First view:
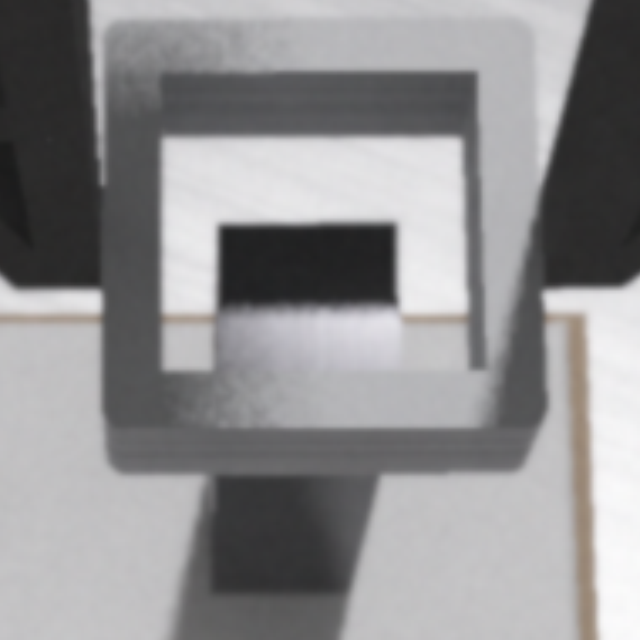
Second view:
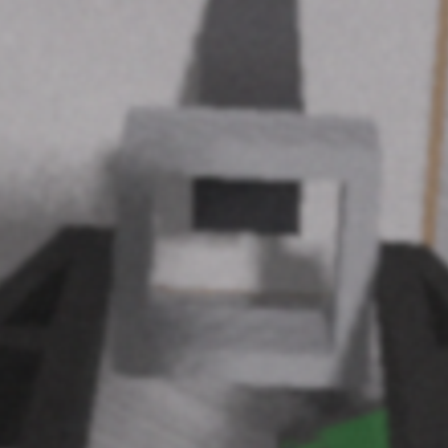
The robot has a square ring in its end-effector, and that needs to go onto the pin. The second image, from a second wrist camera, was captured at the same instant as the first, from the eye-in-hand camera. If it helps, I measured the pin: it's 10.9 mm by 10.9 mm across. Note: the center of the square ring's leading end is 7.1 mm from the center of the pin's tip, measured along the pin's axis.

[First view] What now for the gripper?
It's lined up and straight, so guide it straight on.
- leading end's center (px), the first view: (314, 277)
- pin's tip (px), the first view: (308, 307)
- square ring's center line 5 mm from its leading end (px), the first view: (318, 241)
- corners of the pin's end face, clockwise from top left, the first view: (216, 221), (398, 221), (402, 393), (217, 394)
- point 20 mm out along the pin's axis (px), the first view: (327, 161)
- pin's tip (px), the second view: (247, 183)
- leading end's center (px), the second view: (246, 226)
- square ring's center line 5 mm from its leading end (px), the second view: (245, 250)
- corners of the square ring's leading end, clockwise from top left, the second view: (125, 103), (378, 115), (362, 344), (118, 332)
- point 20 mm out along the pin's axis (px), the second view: (245, 281)
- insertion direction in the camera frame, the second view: [0.02, -0.25, 0.97]
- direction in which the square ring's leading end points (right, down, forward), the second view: [0.02, -0.24, 0.97]
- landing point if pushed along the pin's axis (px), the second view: (246, 193)
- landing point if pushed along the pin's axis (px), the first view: (307, 324)
